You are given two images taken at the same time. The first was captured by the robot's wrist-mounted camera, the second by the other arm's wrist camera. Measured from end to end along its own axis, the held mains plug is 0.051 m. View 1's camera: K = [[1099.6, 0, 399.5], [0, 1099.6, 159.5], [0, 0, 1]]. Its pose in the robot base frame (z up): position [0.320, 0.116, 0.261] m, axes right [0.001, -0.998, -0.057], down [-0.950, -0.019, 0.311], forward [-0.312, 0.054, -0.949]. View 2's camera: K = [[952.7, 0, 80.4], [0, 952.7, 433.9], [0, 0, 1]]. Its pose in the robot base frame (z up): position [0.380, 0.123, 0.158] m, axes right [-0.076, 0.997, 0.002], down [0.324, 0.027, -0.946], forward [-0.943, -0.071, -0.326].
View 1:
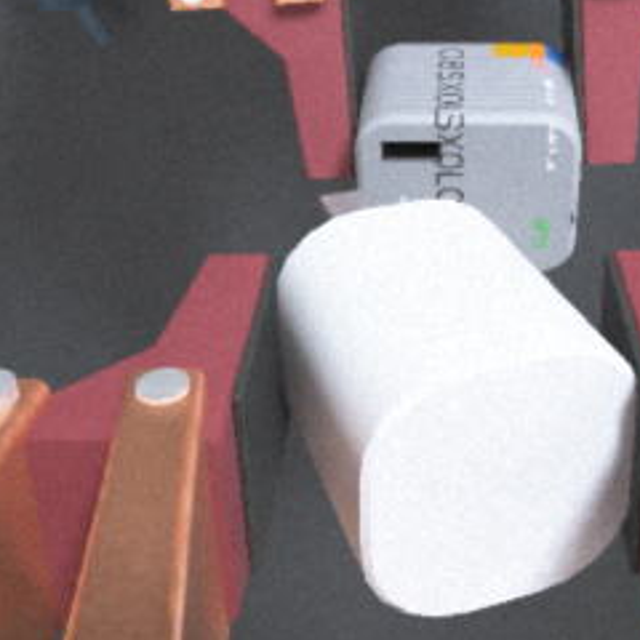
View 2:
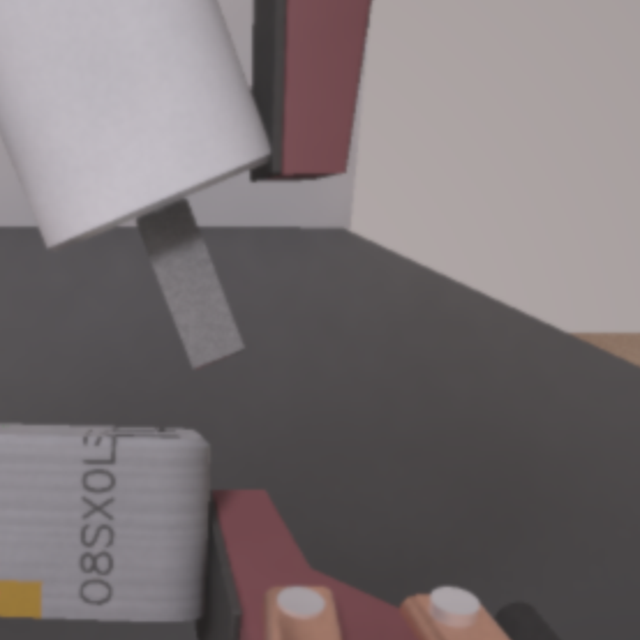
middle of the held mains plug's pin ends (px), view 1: (343, 240)
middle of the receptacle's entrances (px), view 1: (412, 190)
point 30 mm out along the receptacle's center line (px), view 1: (400, 343)
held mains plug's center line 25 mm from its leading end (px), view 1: (410, 340)
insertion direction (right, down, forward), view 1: [0.06, -0.56, 0.83]
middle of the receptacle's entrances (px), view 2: (143, 433)
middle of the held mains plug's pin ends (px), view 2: (216, 352)
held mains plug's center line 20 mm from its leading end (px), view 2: (156, 197)
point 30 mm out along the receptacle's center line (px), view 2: (150, 186)
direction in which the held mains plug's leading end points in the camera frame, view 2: [0.38, 0.90, 0.19]
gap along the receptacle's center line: 10.1 mm
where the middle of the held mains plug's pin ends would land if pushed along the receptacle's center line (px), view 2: (213, 434)
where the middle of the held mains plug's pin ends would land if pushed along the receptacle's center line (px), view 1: (350, 195)
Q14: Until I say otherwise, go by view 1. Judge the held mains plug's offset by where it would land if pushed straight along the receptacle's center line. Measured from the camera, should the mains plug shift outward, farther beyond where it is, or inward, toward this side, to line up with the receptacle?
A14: Inward
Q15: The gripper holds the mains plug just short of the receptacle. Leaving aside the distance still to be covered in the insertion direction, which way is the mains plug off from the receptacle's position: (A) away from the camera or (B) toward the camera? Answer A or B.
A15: A
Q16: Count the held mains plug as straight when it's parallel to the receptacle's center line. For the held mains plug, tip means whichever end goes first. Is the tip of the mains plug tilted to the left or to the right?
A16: The tip is tilted to the left.
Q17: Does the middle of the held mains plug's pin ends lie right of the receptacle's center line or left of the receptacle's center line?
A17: left
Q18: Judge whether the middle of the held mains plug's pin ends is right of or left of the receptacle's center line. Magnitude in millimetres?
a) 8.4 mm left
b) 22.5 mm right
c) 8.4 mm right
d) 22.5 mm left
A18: a
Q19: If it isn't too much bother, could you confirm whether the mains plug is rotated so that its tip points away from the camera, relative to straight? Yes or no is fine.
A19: Yes
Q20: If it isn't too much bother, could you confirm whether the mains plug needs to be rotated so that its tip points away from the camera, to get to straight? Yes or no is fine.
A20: No
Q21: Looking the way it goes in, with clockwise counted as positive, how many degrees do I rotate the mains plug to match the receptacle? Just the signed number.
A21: -3
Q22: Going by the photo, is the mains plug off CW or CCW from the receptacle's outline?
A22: It's off 3° CW.
